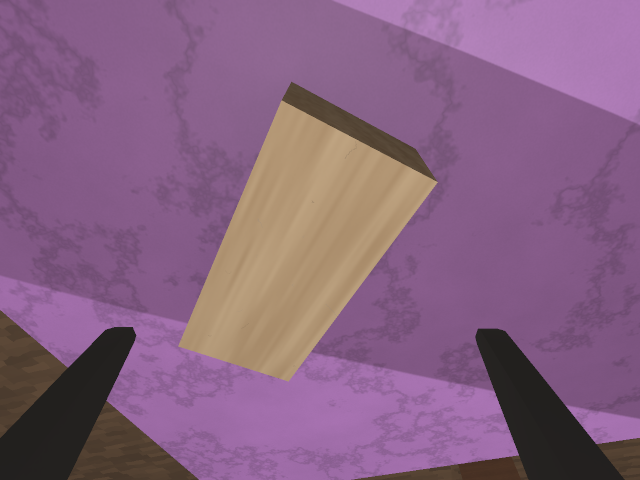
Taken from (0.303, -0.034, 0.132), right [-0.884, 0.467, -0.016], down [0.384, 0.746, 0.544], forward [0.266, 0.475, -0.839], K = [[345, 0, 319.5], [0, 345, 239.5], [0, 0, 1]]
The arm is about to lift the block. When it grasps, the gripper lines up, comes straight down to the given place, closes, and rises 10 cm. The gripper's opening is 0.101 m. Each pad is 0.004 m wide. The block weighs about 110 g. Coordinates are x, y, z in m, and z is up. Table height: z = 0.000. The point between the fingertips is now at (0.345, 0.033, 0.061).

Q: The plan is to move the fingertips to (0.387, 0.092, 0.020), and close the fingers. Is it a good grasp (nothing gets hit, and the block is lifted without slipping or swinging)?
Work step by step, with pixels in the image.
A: Open fingertips: (194, 366) and (392, 367)
Their height above the table: 0.020 m
Way in: clear.
Between the pads: nothing. They close 0.004 m to the side of it.
Answer: No

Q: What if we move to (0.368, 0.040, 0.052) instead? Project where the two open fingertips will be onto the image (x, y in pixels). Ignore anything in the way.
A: (112, 345) and (405, 347)
